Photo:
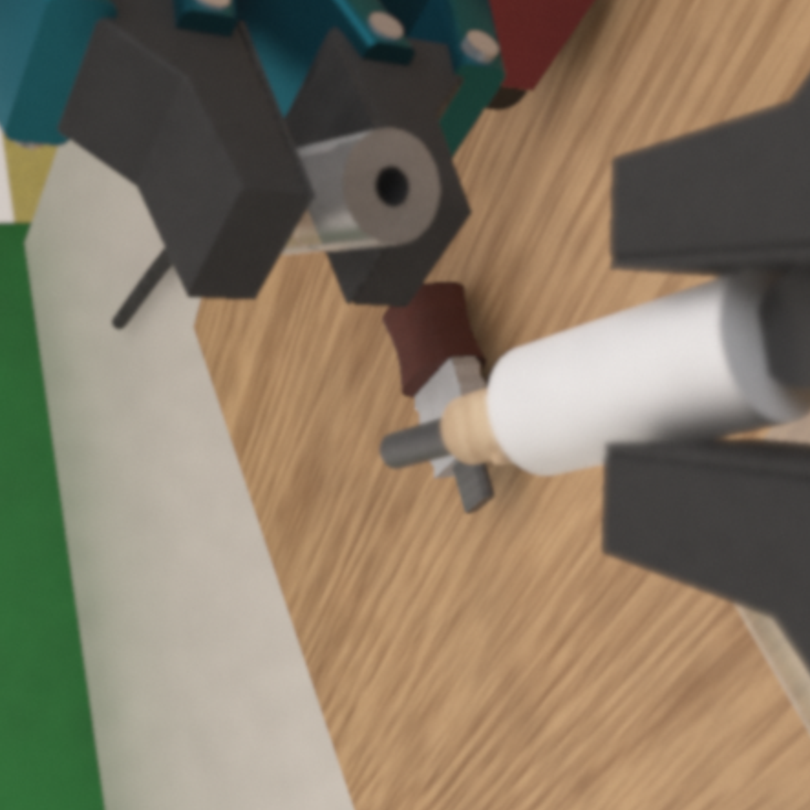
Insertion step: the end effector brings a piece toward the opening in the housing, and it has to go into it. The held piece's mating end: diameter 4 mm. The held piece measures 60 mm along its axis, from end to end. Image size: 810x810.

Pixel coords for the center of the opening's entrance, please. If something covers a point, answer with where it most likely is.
(392, 186)
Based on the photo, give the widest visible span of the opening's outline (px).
42 px
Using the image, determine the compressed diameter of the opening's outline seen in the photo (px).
34 px
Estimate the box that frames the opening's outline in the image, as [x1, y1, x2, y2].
[374, 165, 409, 207]
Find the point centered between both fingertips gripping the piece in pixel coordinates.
(686, 357)
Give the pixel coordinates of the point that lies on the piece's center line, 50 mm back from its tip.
(770, 344)
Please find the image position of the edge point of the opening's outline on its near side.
(374, 185)
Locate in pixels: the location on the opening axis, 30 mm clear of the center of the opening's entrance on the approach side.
(580, 155)
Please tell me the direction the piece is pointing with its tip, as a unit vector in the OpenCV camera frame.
[-0.56, 0.21, 0.80]
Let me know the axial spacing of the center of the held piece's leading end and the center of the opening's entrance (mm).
1.4 mm
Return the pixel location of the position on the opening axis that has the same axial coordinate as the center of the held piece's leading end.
(399, 185)
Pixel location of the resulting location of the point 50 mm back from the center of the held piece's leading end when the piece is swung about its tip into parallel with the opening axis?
(763, 504)
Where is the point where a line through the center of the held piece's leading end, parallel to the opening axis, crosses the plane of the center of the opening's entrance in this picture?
(386, 450)
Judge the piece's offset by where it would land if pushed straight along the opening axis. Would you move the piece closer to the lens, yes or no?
No
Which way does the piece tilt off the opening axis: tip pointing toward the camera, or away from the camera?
toward
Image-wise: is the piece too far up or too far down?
Too far down
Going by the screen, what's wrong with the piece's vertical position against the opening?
It's low
